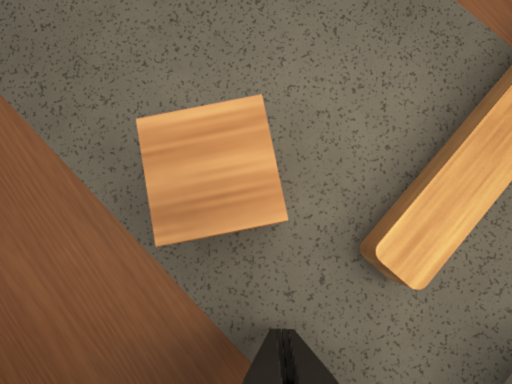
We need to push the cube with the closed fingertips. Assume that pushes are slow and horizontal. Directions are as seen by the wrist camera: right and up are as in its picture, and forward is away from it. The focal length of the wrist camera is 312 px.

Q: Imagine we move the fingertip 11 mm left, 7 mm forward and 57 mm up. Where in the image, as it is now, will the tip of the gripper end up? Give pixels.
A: [258, 206]

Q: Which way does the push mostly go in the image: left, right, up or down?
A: up

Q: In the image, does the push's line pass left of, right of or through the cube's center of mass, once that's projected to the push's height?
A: Right of it

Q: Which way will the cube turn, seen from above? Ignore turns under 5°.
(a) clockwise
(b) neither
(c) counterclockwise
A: c
